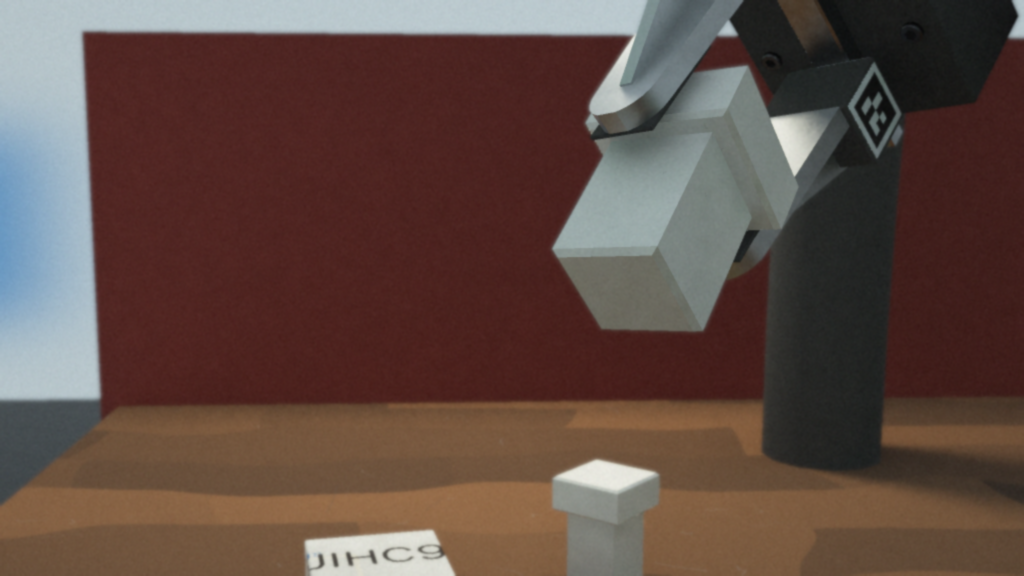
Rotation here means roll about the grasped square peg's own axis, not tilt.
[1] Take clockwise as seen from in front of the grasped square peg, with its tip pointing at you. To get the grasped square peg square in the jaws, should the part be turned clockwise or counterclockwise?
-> counterclockwise
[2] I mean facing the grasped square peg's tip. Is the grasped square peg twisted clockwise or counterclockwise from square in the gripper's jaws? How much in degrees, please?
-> clockwise, 9°
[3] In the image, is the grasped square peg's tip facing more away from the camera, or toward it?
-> toward
